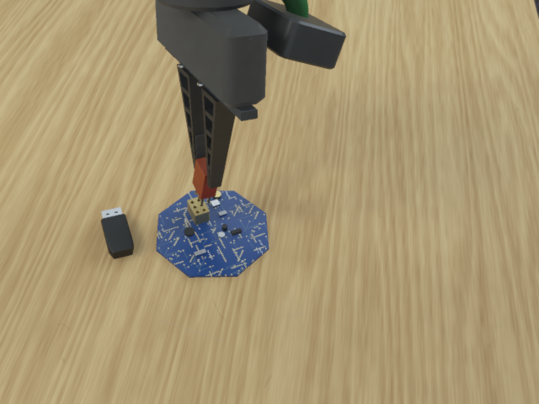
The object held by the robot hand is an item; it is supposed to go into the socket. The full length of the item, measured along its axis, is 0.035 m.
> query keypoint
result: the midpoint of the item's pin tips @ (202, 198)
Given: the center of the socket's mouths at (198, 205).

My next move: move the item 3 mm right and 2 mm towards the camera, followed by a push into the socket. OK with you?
No. That move goes the wrong way. Tilt the item's back end 7.1 degrees left and 3.1 degrees away from the camera, pivoting on its tip. Move the item 3 mm left and 2 mm towards the camera. Then guide it straight in.

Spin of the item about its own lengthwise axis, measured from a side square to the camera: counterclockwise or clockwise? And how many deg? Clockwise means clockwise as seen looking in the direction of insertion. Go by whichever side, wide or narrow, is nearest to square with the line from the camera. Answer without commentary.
Counterclockwise, 29.8 degrees

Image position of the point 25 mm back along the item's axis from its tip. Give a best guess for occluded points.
(206, 175)

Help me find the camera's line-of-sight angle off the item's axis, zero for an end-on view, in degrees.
39.8 degrees

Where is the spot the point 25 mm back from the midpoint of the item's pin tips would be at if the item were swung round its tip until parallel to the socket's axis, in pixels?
(201, 173)

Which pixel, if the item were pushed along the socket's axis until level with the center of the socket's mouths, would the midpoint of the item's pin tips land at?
(202, 204)
